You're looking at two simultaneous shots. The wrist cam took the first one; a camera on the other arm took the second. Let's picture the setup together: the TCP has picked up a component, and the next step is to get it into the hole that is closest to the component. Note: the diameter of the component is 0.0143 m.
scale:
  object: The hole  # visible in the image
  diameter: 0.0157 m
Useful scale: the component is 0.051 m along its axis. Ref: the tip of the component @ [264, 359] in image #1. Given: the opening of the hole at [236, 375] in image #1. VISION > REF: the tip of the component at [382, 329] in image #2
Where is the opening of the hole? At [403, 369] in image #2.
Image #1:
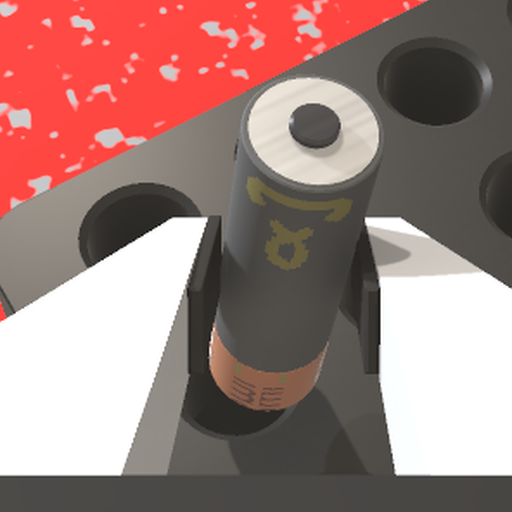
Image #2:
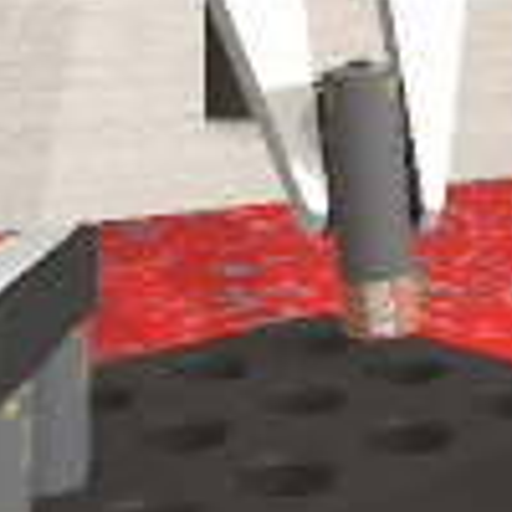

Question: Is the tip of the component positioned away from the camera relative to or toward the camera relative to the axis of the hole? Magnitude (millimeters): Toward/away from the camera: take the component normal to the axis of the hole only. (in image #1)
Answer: Toward, 1.7 mm

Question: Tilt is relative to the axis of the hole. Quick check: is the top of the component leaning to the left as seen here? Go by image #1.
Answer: No.

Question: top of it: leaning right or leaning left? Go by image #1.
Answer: right
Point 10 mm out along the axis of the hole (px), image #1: [233, 340]
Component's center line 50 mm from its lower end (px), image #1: [313, 129]
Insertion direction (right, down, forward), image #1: [0.00, 0.63, 0.78]
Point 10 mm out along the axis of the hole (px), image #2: [404, 317]
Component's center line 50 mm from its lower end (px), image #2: [358, 67]
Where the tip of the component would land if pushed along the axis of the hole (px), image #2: [381, 368]
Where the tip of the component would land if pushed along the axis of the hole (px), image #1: [265, 385]

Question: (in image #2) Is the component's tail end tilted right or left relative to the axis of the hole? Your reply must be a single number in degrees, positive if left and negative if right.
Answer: 6

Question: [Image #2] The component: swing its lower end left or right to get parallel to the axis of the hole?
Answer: Left
